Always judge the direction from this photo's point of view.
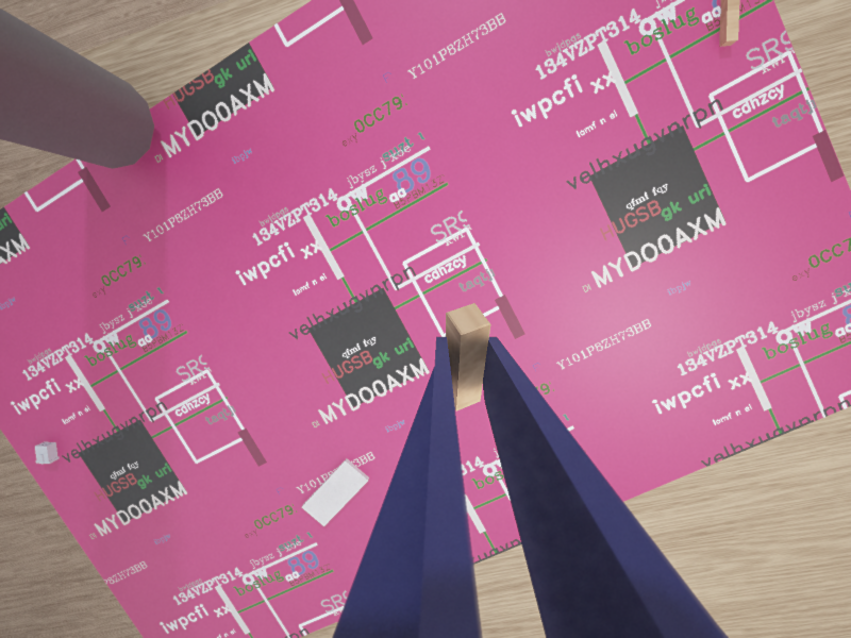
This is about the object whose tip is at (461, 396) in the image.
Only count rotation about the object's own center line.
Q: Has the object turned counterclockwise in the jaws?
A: Yes
